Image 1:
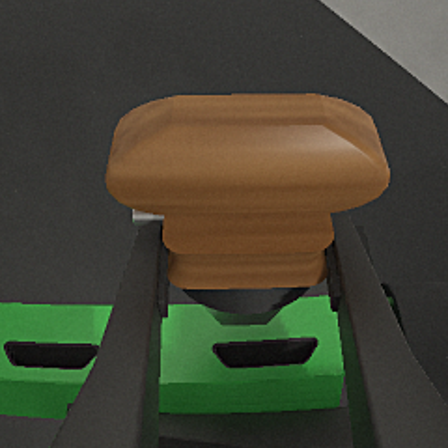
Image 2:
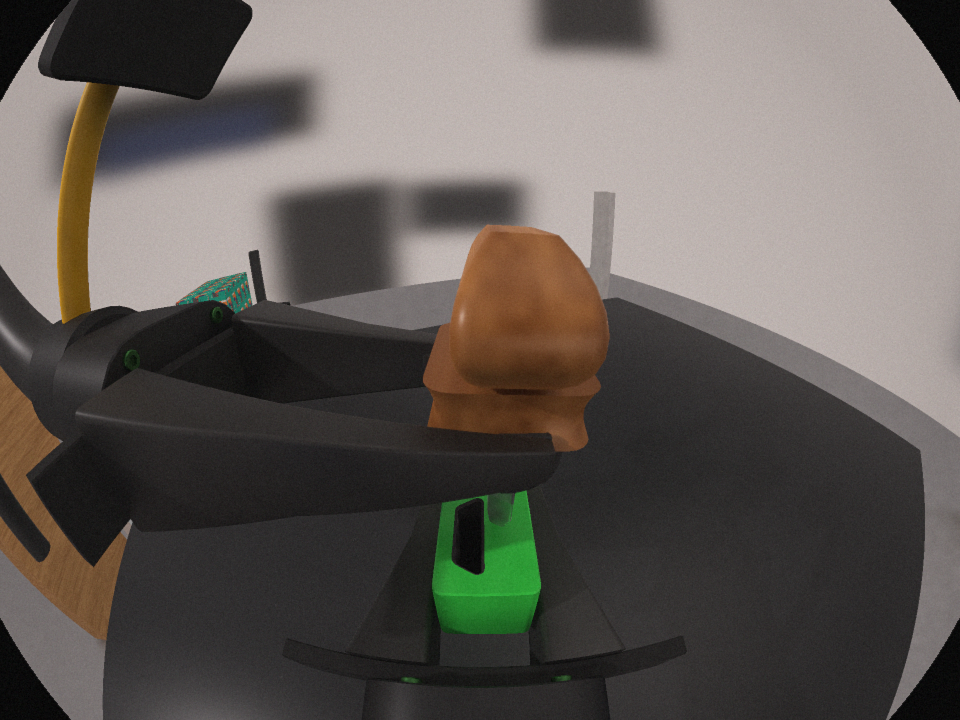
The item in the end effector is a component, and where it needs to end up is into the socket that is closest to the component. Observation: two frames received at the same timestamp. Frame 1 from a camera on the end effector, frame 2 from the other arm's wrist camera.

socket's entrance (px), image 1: [265, 353]
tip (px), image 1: [244, 320]
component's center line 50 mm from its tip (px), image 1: [247, 174]
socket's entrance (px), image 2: [468, 532]
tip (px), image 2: [495, 504]
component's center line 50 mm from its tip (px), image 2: [510, 315]
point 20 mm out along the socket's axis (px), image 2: [467, 476]
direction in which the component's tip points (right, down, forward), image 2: [-0.03, 0.91, 0.42]
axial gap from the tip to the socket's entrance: 6 mm
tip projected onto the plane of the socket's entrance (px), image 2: [494, 519]
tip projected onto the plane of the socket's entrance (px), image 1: [245, 332]
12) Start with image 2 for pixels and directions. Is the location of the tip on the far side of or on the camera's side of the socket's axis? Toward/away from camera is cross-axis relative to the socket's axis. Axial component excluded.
far side
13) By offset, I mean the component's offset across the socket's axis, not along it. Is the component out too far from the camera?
Yes
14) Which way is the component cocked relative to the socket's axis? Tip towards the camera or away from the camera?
away
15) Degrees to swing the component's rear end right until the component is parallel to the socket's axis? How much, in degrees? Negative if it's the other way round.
-2
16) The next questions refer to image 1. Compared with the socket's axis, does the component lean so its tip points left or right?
left
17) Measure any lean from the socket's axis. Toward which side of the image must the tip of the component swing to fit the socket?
Right
